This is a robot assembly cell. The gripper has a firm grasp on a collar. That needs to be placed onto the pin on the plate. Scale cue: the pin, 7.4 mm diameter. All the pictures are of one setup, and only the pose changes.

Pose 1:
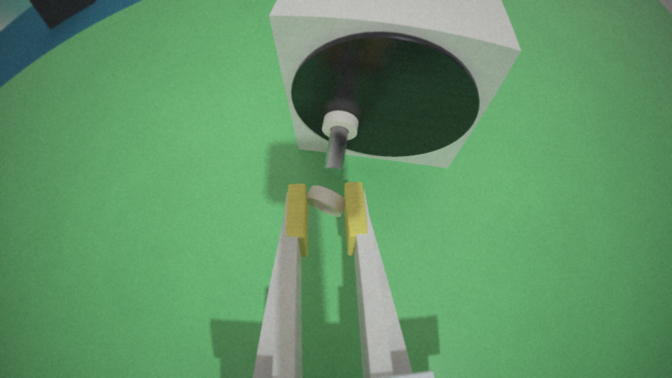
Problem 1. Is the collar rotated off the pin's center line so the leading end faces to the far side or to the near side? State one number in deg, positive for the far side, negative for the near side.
-4
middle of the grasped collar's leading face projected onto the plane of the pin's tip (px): (332, 171)
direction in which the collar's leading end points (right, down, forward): [0.41, -0.86, 0.30]

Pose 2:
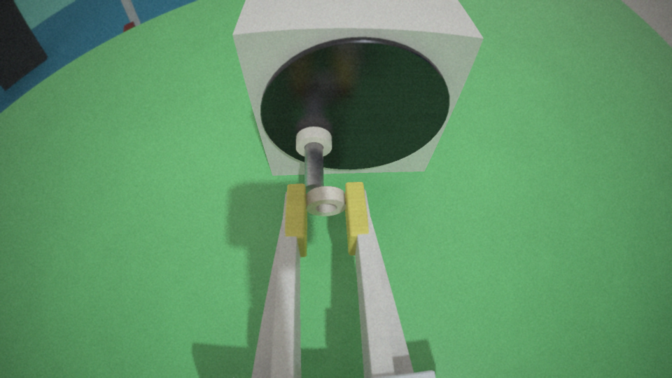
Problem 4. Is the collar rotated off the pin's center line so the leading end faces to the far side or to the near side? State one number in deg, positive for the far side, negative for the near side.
0
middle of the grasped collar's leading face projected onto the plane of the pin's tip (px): (325, 190)
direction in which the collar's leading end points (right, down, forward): [-0.07, -0.88, 0.47]

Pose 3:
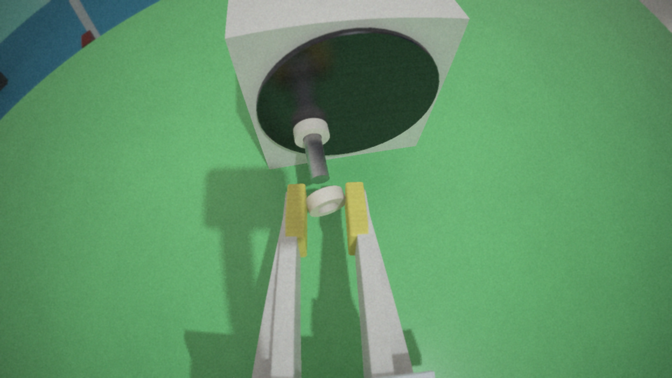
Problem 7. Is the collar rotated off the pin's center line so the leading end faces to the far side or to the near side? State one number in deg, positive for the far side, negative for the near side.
-1
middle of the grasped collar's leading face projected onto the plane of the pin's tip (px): (320, 179)
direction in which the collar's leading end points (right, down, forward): [-0.35, -0.86, 0.36]

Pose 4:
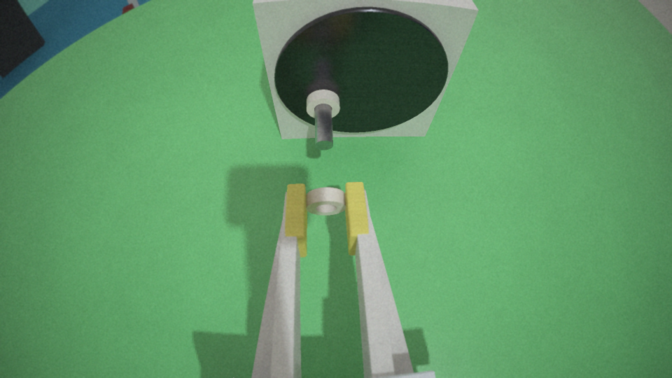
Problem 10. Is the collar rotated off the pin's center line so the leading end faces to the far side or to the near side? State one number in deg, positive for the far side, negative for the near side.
0
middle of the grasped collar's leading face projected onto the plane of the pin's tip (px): (324, 145)
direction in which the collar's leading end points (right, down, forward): [-0.05, -0.91, 0.42]

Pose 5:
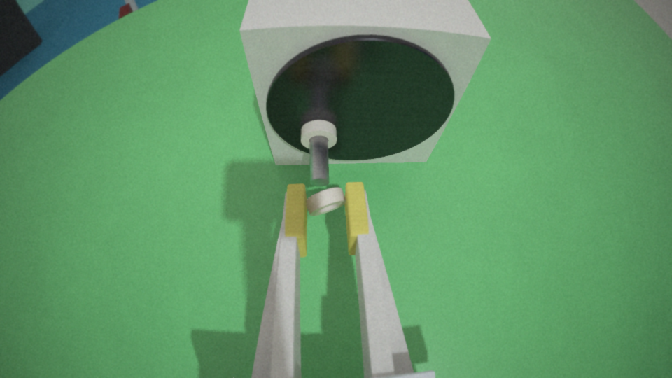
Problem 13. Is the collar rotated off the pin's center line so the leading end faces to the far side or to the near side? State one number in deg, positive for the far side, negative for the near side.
-9
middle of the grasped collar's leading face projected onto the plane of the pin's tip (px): (323, 182)
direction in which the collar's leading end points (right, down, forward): [-0.36, -0.90, 0.24]

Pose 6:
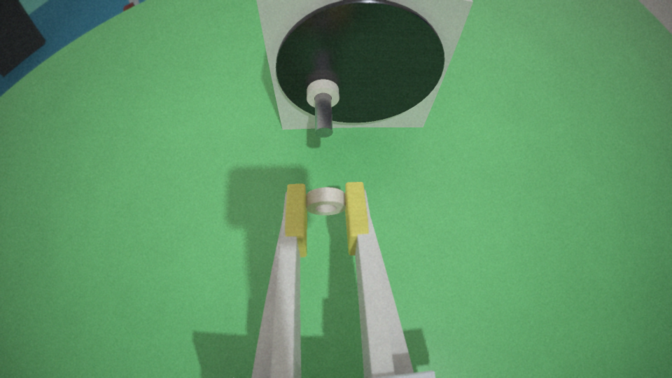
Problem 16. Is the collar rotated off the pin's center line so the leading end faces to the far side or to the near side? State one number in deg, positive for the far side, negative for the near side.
0
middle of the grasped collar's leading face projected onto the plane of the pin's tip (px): (323, 132)
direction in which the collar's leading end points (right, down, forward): [-0.04, -0.91, 0.41]

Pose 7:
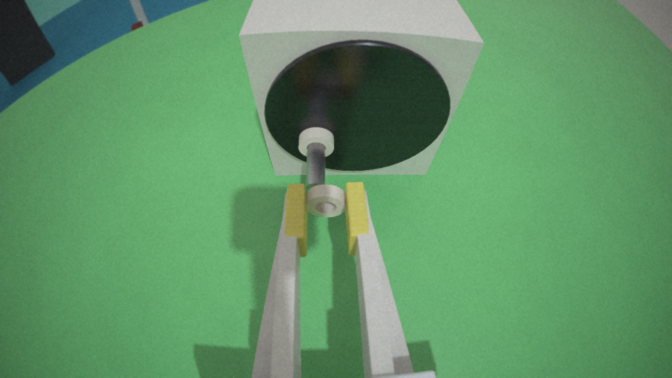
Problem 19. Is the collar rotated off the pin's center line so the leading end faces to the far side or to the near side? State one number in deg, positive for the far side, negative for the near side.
6
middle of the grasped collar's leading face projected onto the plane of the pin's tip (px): (326, 187)
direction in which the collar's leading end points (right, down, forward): [0.02, -0.82, 0.57]

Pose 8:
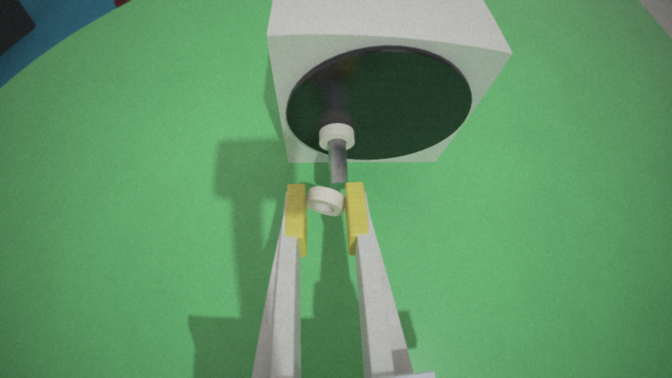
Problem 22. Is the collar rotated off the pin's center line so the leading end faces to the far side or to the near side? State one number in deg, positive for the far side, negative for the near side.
3
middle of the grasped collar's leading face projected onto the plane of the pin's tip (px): (327, 183)
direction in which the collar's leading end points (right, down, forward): [0.25, -0.88, 0.40]
